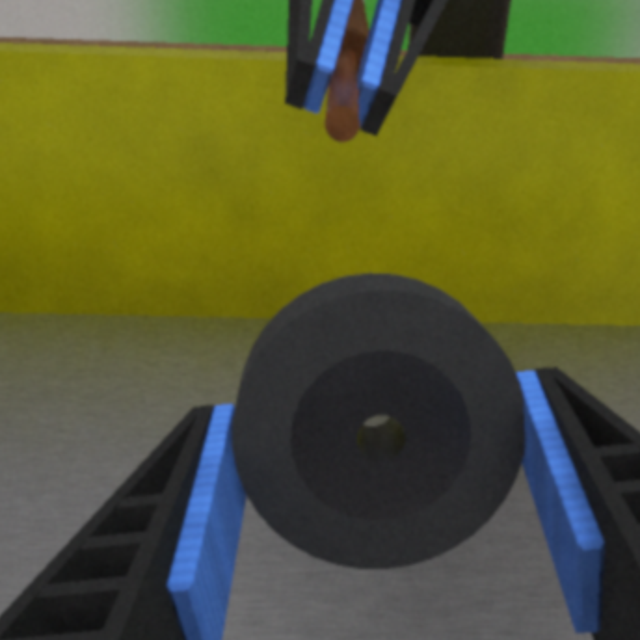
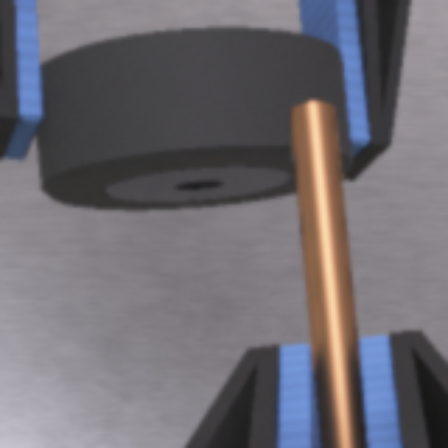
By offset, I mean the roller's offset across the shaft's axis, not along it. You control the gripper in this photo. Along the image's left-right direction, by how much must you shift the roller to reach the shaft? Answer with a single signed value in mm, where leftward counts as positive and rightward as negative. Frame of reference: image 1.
+2.7 mm
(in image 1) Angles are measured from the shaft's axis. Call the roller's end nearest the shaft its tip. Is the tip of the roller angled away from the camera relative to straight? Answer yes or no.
yes
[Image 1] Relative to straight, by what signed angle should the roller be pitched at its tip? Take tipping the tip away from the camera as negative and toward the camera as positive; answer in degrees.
+11.4°
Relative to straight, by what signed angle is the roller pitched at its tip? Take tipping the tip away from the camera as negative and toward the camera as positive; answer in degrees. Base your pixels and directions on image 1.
-11.4°
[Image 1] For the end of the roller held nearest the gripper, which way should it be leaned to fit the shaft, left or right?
left
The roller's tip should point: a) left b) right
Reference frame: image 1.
b
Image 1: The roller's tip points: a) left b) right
a
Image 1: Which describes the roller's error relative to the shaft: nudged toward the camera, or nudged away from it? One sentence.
It's nudged away from the camera.
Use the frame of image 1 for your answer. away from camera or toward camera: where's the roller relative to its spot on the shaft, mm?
away from camera, 34.2 mm
